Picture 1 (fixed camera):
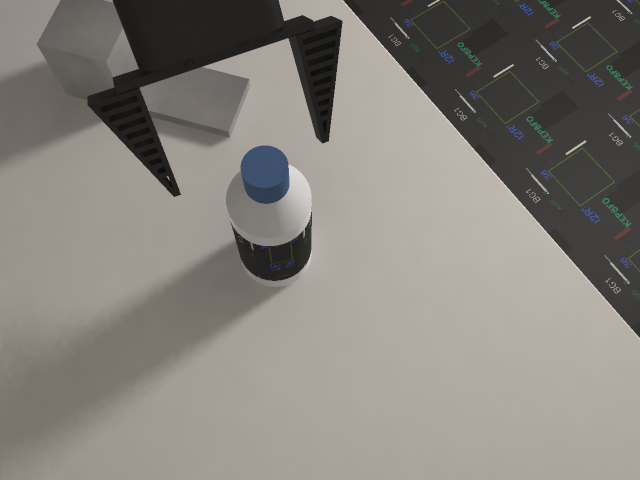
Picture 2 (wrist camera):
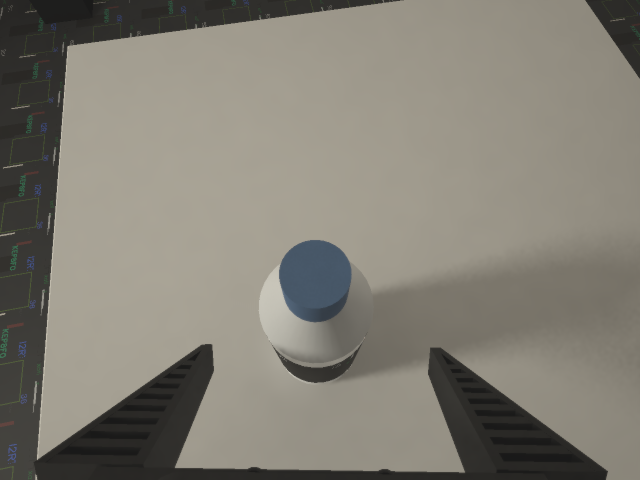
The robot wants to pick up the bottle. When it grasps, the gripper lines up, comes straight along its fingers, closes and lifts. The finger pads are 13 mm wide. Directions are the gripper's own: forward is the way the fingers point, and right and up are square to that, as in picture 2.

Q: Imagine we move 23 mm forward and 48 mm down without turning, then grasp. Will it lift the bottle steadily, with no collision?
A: No.

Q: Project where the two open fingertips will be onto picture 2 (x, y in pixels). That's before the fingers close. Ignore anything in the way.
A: (230, 414) and (411, 417)

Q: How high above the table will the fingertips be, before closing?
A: 53 mm

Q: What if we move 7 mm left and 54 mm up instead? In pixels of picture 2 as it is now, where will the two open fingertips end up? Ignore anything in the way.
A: (189, 241) and (423, 244)
